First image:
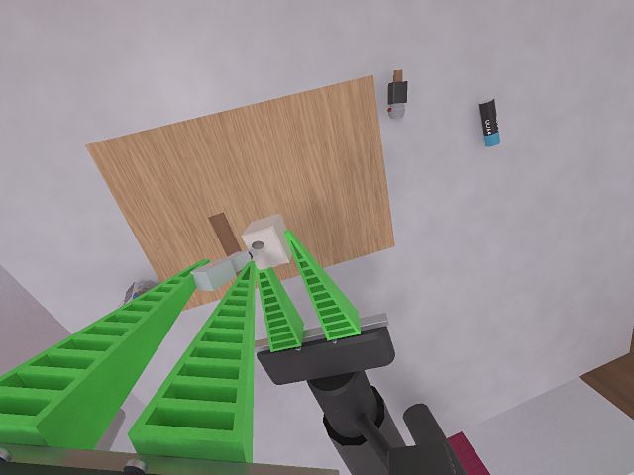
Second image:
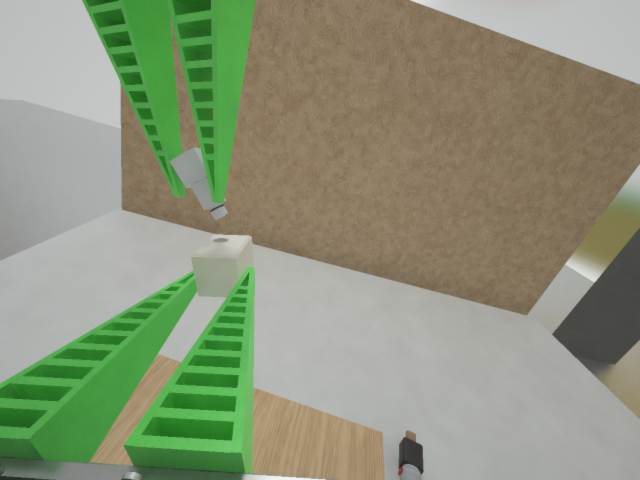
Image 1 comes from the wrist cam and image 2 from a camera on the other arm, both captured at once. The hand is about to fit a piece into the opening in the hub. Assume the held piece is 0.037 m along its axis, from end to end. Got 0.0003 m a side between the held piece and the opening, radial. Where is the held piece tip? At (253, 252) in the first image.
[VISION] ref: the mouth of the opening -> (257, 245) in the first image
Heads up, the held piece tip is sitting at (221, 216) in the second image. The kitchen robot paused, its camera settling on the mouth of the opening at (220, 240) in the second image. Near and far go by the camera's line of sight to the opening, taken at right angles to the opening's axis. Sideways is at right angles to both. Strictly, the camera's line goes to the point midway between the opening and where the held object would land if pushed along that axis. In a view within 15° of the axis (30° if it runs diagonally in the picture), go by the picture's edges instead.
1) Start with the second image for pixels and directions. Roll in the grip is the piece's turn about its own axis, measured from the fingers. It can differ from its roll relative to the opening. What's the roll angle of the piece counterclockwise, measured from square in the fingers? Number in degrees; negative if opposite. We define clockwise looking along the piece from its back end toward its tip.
21
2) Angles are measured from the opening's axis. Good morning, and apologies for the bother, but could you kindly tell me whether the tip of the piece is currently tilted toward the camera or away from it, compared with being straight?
Toward
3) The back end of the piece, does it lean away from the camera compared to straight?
Yes
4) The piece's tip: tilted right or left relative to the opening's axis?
right
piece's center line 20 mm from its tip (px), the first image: (227, 266)
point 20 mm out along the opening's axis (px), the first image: (249, 260)
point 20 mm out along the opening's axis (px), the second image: (216, 206)
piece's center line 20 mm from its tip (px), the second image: (203, 184)
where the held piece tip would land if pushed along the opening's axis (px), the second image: (224, 239)
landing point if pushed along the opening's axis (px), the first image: (258, 242)
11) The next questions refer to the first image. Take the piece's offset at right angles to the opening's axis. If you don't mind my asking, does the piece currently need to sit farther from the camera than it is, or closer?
farther
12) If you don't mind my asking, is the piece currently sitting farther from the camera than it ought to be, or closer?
closer
